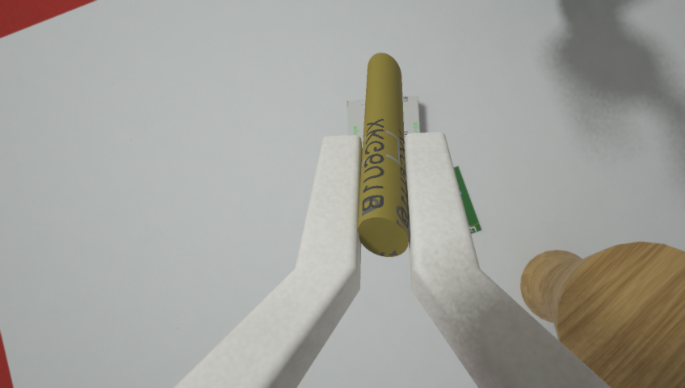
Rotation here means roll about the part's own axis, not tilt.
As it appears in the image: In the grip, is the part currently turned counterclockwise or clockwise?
counterclockwise
